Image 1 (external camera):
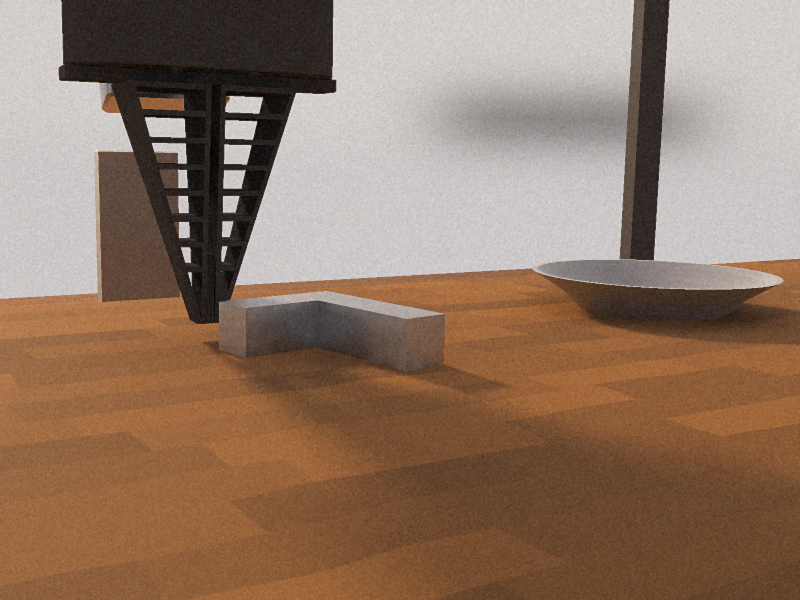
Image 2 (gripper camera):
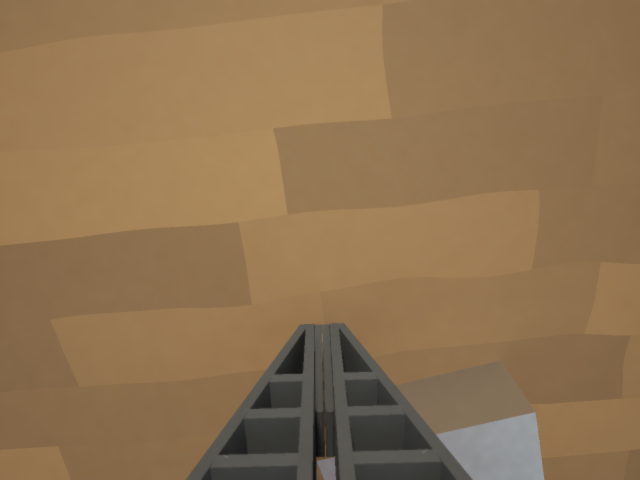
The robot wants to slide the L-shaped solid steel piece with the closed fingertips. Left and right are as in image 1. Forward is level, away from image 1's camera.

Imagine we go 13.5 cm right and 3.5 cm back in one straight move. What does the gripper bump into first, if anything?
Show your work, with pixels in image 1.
Path of the gripper's tip: (206, 321) to (505, 341)
Height above the table: 0.8 cm to 0.8 cm
After 2.1 cm, a finger hits the L-shaped solid steel piece at (274, 296).
Answer: The L-shaped solid steel piece
